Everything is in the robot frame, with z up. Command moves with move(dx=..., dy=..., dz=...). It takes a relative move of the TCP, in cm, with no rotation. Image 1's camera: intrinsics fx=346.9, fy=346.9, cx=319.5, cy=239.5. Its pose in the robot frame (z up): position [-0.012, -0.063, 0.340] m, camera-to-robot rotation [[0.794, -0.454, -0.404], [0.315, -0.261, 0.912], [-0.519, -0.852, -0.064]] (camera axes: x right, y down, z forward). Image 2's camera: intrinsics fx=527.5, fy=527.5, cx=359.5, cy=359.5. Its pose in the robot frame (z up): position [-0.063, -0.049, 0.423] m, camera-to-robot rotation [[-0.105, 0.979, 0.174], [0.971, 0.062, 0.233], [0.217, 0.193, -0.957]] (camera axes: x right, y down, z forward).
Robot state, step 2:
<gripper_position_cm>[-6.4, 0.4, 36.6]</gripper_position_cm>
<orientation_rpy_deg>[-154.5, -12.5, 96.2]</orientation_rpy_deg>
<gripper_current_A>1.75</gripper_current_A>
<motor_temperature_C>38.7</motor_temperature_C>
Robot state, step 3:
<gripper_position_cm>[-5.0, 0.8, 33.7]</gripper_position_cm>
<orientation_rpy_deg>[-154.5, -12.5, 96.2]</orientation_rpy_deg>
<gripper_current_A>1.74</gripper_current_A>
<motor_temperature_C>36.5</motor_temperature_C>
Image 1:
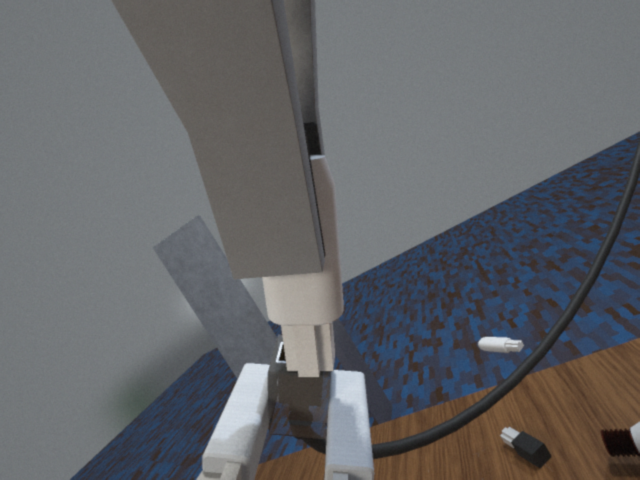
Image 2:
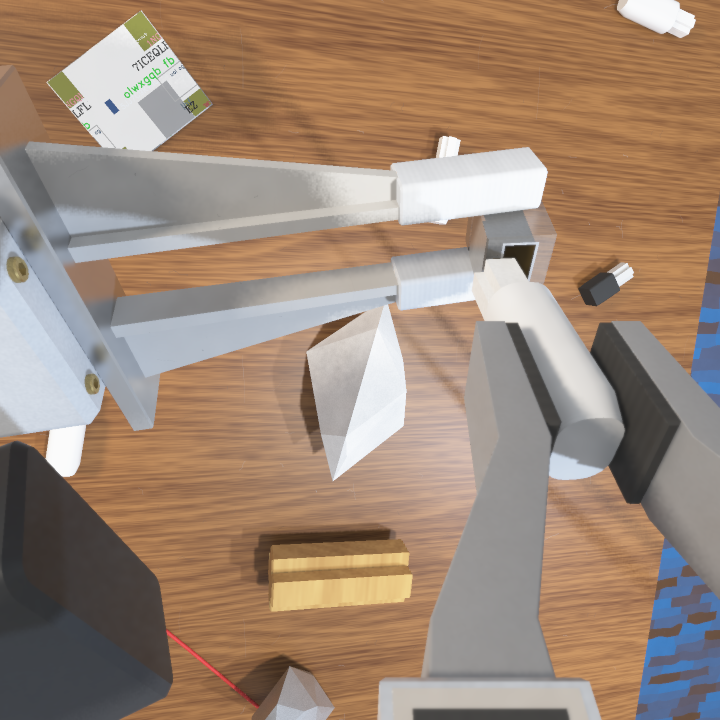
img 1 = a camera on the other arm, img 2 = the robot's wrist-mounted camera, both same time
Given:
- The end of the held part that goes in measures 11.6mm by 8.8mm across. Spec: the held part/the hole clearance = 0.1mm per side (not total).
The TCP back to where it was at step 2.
move(dx=-1.4, dy=-0.4, dz=2.9)
